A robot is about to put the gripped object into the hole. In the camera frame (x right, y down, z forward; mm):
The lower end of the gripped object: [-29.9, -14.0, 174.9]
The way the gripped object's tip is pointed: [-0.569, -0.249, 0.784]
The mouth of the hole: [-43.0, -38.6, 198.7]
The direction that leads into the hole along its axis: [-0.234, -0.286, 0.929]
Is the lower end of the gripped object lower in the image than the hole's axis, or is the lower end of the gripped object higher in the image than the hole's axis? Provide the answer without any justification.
Lower
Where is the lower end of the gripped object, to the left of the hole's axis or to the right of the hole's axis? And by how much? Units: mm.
Right, 5.7 mm
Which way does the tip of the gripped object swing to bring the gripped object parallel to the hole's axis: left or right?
Right
